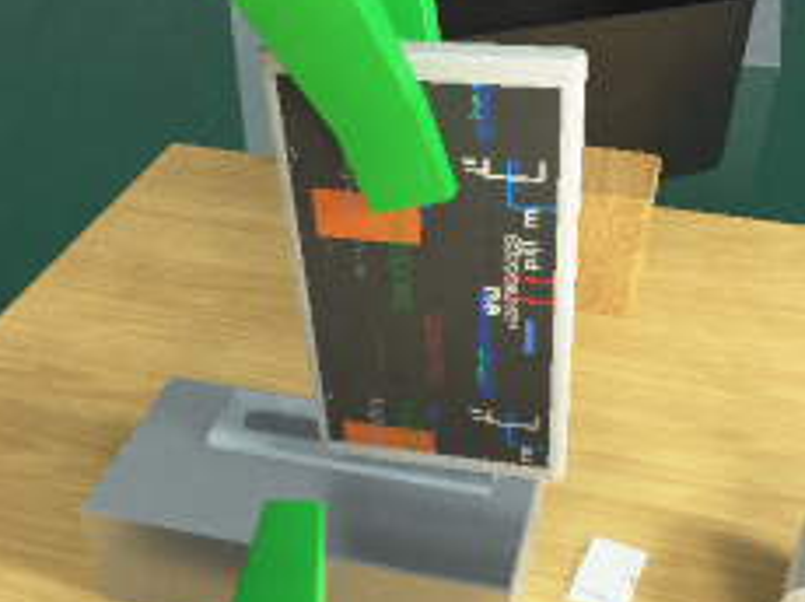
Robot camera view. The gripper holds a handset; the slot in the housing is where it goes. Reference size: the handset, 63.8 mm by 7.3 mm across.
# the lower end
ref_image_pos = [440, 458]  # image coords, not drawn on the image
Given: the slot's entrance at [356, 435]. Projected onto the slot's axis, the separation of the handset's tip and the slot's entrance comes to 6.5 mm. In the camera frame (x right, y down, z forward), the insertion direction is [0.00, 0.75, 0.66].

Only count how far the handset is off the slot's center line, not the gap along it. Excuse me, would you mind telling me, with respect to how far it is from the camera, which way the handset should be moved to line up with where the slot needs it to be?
Farther from the camera
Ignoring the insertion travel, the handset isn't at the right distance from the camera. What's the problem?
It's too close to the camera.
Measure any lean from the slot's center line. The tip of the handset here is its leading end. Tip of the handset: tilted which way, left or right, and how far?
3° to the right
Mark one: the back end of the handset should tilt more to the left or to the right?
right
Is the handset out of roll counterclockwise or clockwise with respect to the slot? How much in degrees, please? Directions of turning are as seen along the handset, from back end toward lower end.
0°
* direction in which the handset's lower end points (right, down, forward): [0.06, 0.75, 0.66]
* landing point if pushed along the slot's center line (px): [440, 477]
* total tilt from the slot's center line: 3°
